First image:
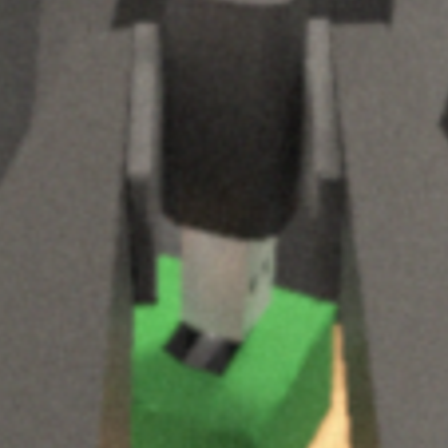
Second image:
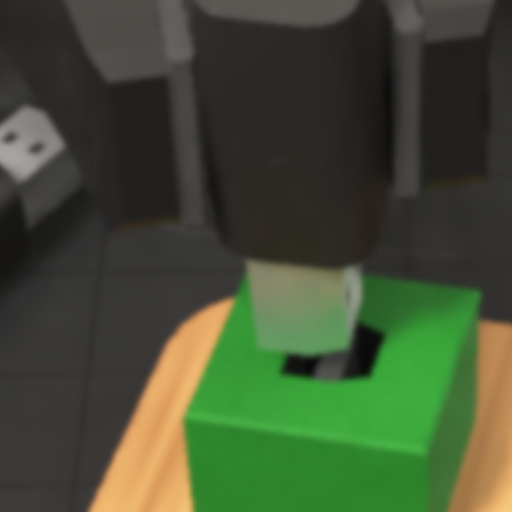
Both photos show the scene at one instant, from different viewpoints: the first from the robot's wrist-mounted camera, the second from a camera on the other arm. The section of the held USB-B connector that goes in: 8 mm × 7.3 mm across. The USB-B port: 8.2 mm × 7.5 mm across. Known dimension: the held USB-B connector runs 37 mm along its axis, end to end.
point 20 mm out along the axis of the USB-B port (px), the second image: (328, 151)
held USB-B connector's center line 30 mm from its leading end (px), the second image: (286, 47)
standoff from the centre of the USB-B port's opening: 3.6 mm
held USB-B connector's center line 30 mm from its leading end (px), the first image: (236, 45)
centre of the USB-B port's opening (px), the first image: (205, 340)
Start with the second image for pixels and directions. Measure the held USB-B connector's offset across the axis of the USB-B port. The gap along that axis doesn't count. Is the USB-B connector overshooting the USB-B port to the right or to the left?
left
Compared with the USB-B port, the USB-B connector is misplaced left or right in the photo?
Left
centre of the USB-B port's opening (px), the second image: (335, 349)
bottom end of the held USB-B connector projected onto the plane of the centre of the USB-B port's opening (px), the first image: (223, 340)
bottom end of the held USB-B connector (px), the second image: (311, 318)
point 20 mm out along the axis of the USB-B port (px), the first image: (201, 189)
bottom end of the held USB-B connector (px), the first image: (223, 315)
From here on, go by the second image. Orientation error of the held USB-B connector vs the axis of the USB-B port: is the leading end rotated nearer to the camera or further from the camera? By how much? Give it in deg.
further, 11 deg
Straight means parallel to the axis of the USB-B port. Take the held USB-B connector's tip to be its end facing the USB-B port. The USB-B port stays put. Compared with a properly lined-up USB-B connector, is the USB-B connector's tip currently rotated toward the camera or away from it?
The tip is rotated 11° away from the camera.
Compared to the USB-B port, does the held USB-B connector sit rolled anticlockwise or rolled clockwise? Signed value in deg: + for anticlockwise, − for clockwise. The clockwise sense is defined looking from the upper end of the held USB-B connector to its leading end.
2
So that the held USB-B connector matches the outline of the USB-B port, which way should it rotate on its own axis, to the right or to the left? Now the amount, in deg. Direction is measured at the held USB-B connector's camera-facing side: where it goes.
left, 2 deg
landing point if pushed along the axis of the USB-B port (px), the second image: (313, 351)
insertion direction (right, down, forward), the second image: [0.02, 0.68, 0.73]
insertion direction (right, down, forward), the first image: [0.02, 0.82, 0.58]
